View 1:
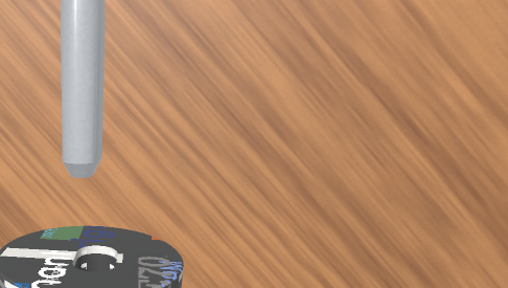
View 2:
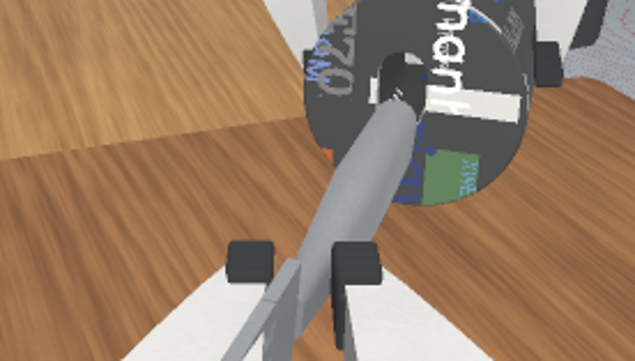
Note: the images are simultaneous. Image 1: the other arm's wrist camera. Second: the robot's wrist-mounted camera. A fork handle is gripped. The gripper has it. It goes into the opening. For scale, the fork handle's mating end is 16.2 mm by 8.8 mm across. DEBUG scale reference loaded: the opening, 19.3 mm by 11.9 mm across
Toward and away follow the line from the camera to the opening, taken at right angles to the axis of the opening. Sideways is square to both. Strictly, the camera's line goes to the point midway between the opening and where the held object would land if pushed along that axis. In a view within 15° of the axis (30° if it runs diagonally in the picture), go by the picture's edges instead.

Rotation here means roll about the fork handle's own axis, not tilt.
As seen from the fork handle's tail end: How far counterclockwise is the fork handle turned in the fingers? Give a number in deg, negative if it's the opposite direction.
-4
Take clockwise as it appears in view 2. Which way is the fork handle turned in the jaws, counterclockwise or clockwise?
Clockwise
